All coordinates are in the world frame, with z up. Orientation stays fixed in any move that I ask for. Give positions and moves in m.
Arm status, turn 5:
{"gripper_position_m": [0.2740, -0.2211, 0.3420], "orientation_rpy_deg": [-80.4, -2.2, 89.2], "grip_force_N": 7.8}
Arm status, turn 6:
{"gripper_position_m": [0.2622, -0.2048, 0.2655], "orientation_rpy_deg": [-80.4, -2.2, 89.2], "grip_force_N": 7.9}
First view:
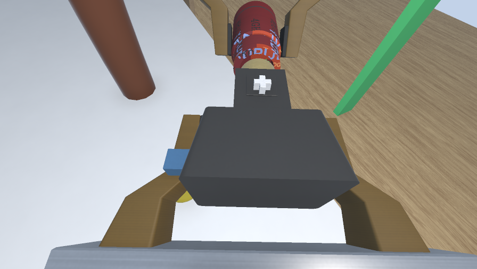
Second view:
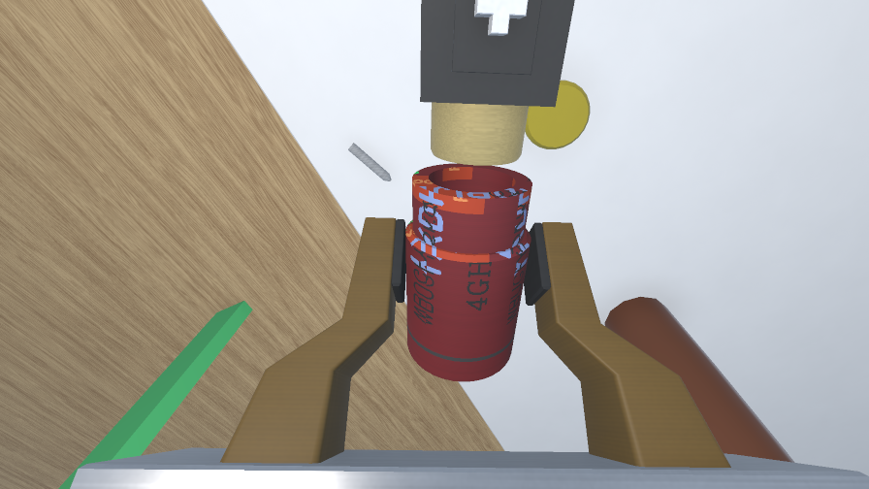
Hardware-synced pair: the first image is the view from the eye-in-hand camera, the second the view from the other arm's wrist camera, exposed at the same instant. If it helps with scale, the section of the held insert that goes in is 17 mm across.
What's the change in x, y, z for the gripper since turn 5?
[-0.0118, 0.0163, -0.0765]
